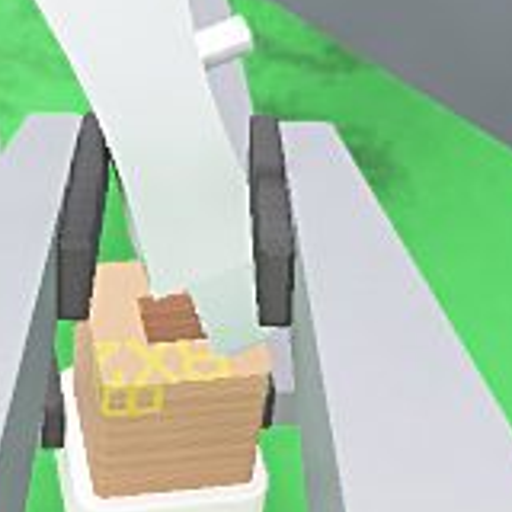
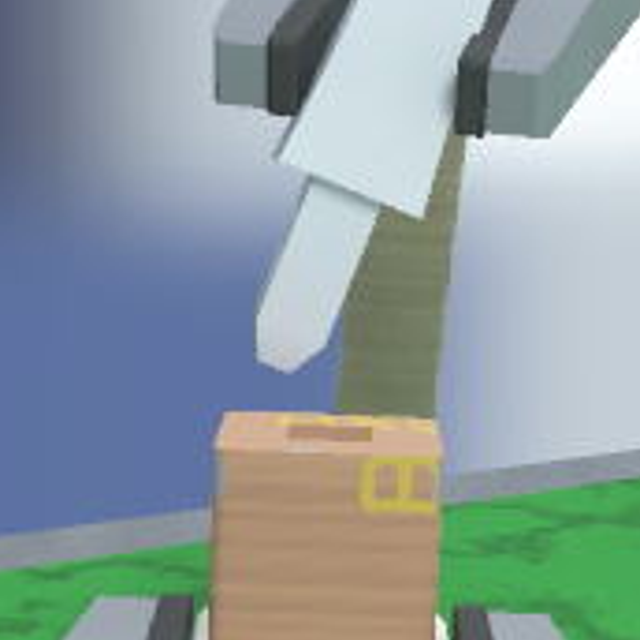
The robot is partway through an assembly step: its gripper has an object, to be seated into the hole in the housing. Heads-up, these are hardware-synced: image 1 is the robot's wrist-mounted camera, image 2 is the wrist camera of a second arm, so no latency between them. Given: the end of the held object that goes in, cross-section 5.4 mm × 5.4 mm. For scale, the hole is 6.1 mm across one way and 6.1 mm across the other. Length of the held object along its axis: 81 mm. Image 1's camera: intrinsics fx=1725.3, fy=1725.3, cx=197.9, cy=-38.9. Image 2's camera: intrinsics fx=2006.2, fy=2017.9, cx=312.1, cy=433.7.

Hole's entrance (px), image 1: (173, 317)
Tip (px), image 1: (240, 341)
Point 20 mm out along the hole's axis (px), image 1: (192, 155)
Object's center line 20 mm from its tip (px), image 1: (187, 198)
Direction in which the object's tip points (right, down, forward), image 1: [0.24, 0.74, 0.63]
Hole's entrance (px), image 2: (329, 433)
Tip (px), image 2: (273, 364)
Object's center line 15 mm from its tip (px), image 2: (348, 178)
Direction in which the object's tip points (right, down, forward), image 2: [-0.38, 0.92, 0.11]
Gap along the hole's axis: 4 mm
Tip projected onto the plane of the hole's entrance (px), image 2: (271, 413)
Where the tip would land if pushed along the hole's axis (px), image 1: (235, 370)
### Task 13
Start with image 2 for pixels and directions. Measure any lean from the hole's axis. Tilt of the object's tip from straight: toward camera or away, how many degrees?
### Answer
Toward, 3°
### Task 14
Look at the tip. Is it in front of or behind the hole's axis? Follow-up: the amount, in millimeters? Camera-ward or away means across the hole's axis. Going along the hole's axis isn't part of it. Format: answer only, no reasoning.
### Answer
7 mm behind
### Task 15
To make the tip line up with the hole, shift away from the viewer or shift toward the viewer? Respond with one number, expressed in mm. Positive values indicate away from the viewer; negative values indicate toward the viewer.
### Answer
-7
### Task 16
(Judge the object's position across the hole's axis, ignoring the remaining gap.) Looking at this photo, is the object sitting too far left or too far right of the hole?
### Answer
It's sitting too far left.
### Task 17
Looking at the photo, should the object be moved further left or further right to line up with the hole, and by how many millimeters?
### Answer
Further right, 4 mm
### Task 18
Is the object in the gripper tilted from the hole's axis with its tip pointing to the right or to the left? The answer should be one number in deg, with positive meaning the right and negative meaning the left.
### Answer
-20
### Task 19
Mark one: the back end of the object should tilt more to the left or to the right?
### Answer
left
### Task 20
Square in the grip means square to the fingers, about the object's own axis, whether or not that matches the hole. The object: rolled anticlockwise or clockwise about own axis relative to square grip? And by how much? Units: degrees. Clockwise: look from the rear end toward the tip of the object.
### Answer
19 degrees anticlockwise
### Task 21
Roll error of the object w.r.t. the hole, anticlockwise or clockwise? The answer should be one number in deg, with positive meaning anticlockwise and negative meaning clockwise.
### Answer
6
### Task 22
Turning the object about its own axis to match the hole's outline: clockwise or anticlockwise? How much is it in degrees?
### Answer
6 degrees clockwise
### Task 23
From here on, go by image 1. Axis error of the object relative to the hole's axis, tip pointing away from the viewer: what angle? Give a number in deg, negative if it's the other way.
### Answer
9
